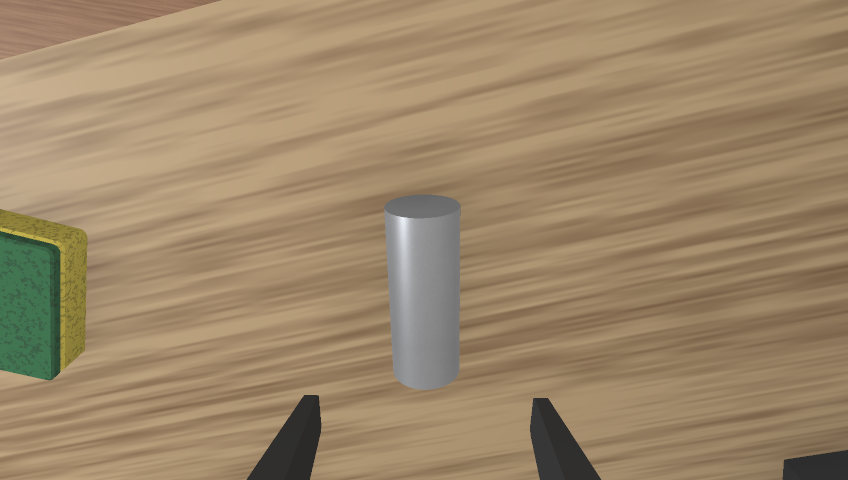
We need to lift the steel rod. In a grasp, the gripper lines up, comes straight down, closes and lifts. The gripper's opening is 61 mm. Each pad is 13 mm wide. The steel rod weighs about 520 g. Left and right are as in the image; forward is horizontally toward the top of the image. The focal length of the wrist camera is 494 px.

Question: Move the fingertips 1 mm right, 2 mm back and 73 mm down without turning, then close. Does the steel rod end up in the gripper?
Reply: No.
